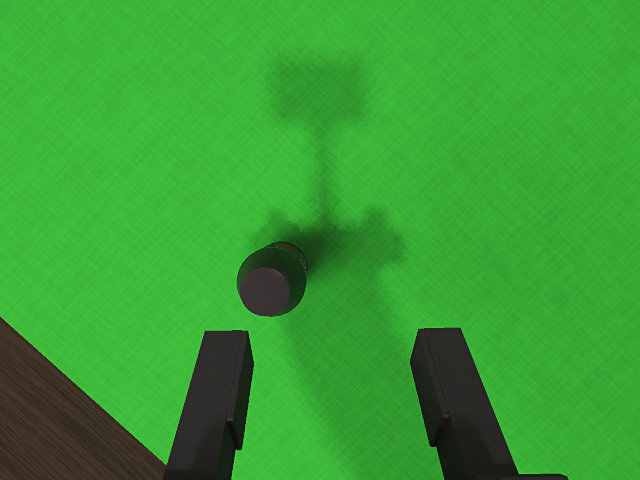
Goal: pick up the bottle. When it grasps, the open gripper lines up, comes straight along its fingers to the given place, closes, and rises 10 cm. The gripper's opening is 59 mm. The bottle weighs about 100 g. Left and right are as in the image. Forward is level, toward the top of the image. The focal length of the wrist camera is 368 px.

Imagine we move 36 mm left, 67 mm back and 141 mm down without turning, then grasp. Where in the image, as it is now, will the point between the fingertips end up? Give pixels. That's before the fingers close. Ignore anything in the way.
(275, 369)

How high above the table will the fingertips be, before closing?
40 mm

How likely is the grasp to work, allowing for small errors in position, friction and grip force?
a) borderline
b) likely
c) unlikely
c
